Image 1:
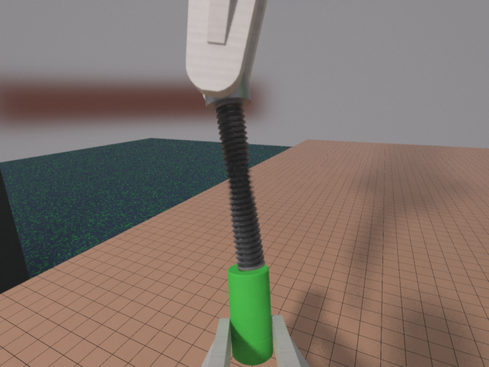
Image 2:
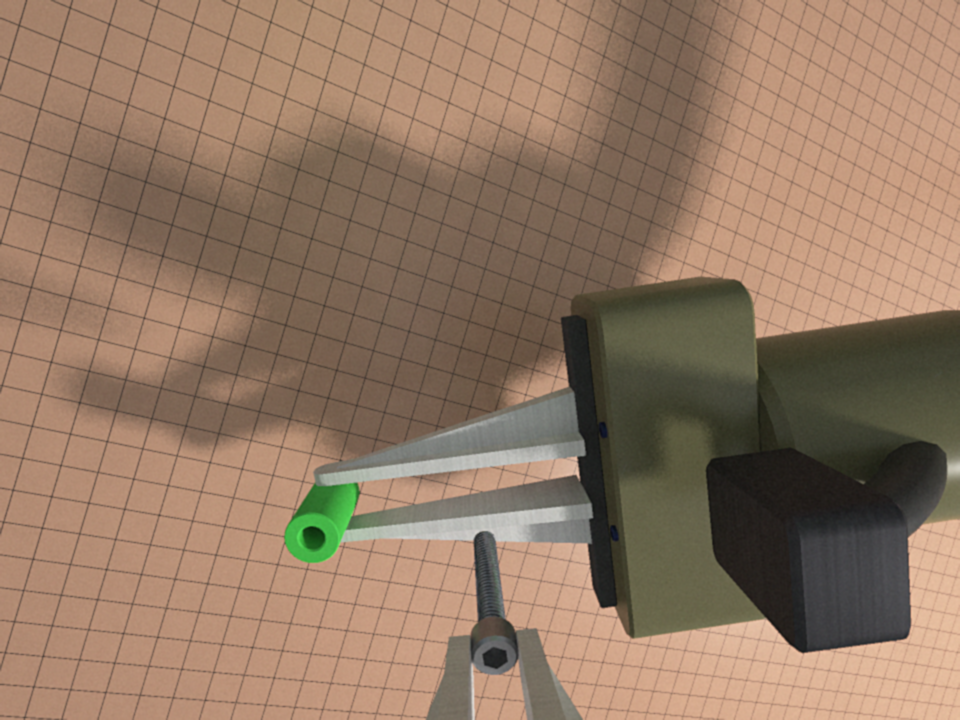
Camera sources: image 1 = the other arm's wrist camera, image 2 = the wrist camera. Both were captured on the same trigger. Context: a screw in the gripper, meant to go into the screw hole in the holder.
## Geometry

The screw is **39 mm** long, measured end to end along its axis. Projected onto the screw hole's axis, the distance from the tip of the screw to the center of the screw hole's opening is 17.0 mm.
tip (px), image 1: (251, 266)
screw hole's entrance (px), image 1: (248, 268)
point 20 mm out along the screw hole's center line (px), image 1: (245, 216)
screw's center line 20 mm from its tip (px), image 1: (237, 169)
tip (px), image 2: (484, 540)
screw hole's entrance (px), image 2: (311, 538)
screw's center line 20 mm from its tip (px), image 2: (489, 591)
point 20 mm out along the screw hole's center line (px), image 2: (290, 578)
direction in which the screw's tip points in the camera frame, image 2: [-0.04, -0.26, 0.96]
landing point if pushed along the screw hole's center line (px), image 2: (481, 510)
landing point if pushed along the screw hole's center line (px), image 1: (255, 347)

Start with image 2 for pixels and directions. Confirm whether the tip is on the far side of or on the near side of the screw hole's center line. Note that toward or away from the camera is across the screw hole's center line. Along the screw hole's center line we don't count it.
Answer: near side

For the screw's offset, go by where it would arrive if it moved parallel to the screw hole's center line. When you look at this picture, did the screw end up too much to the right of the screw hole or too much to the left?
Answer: right

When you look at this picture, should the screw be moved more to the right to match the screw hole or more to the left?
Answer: left

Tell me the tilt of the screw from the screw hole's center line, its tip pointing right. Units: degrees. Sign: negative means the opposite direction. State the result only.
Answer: -2

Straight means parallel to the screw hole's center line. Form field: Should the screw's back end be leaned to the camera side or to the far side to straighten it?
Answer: The back end should be leaned 4° to the camera side.

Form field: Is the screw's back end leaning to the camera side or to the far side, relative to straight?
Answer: The back end leans 4° to the far side.
